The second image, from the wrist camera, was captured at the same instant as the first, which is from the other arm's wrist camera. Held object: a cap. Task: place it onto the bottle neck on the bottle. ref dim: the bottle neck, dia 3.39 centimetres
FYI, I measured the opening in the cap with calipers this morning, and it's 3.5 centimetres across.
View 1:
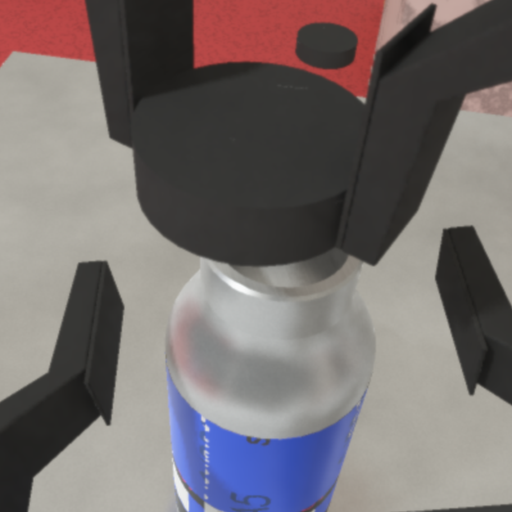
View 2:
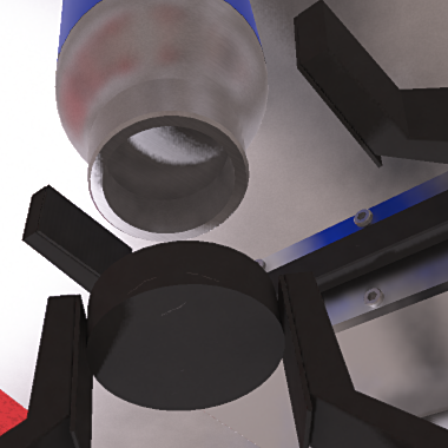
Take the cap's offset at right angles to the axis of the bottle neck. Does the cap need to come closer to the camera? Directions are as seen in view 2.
Yes.
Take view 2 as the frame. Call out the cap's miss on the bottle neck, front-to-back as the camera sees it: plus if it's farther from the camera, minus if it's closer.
+14.1 mm
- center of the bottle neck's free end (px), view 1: [283, 236]
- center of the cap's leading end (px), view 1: [252, 184]
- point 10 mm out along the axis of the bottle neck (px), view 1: [287, 199]
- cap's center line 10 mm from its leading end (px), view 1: [255, 134]
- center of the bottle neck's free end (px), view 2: [168, 183]
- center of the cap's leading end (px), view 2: [181, 309]
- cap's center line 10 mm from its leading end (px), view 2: [185, 347]
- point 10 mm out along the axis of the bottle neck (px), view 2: [171, 214]
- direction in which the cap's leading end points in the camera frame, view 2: [-0.04, -0.75, 0.66]
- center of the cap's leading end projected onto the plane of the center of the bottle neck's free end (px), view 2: [175, 234]
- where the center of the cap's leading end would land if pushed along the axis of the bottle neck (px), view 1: [245, 278]
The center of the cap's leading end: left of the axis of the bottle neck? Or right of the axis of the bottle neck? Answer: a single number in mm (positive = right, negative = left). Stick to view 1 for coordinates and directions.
-6.5
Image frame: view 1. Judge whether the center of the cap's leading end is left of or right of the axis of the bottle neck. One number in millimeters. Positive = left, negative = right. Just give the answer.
6.5
